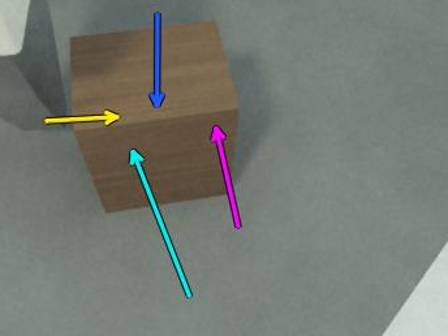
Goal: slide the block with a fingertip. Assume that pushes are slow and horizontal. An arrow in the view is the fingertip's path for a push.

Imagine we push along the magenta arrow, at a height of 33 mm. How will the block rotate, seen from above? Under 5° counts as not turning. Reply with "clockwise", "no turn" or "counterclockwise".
counterclockwise
